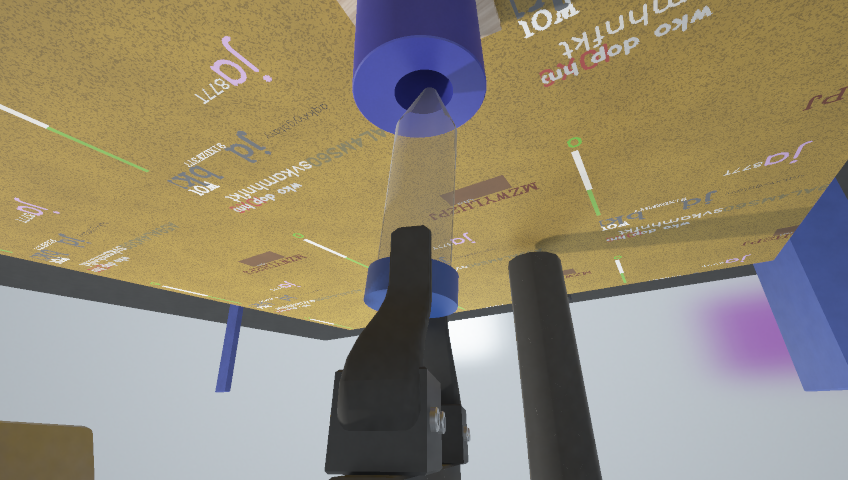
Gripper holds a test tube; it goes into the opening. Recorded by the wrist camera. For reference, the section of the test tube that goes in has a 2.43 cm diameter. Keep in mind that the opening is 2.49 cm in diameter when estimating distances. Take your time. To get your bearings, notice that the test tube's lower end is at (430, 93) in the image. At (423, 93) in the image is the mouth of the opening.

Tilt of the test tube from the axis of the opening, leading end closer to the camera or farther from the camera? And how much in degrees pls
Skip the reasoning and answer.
Farther, 4°
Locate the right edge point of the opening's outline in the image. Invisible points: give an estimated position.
(453, 91)
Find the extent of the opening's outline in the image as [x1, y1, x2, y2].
[394, 69, 453, 113]
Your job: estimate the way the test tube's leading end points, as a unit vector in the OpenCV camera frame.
[0.07, -0.89, 0.46]
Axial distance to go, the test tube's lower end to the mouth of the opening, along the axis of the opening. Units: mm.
1 mm
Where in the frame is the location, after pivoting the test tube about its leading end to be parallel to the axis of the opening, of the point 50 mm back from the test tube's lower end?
(435, 196)
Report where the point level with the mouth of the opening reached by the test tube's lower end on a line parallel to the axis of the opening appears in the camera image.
(429, 91)
